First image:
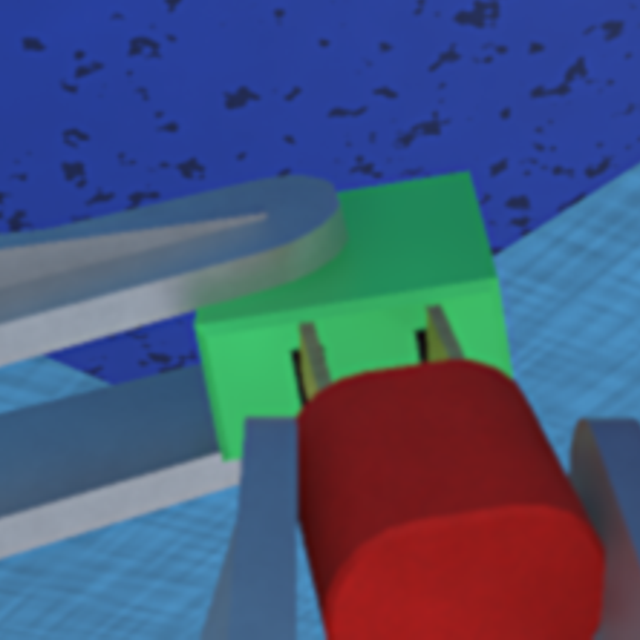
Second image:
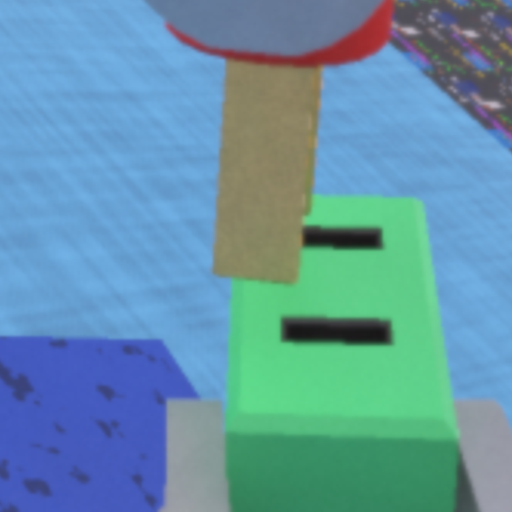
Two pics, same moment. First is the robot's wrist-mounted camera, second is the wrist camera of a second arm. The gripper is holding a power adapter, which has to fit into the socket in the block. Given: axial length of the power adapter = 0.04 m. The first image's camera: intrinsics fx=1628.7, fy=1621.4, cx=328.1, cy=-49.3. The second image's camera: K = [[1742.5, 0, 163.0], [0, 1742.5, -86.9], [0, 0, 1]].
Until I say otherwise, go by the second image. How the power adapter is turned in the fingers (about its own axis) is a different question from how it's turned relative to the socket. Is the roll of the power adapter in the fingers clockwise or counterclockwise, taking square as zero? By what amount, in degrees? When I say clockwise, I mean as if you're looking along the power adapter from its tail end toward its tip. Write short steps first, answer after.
Across its tip, its midline runs from [223, 238] to [304, 247]
Square in the fingers, that would run from [223, 237] to [304, 249]
So it's rolled about 4° counterclockwise
Answer: counterclockwise, 4°
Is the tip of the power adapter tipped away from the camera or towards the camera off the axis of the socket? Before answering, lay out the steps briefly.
If it were straight, the power adapter would be seen about 58° from end-on
It's seen about 66° from end-on
Its tail end leans 66 - 58 = 8° away from the camera, so its tip points towards the camera
Answer: towards
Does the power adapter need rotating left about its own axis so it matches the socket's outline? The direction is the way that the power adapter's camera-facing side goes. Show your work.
Across its tip, its midline runs from [223, 238] to [304, 247]
Matched to the socket, that would run from [223, 240] to [305, 246]
So it's rolled about 6° left
Answer: no
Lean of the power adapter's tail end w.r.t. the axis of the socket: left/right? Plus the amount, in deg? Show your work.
Tip at [264, 243]
10 mm back along its center line: [272, 120]
If it were straight, that would be at [265, 127]
The difference has a component of 6.4 px right
At about 13.36 px/mm, that's 6.4 / 13.36 = 0.5 mm
Its tail end leans asin(0.5 / 10) = 3° that way, so its tip points left
Answer: right, 3°
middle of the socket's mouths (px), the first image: [374, 373]
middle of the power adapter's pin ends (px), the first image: [370, 340]
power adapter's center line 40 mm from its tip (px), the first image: [470, 608]
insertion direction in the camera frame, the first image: [-0.02, -0.26, 0.97]
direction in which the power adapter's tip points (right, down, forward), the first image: [-0.16, -0.28, 0.95]
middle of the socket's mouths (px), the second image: [334, 282]
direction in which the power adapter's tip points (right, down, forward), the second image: [-0.05, 0.97, 0.24]
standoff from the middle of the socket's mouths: 3.1 mm
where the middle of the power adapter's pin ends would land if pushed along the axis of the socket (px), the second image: [263, 277]
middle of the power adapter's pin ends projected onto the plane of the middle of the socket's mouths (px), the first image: [369, 325]
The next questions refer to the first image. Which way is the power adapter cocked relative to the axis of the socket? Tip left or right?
left
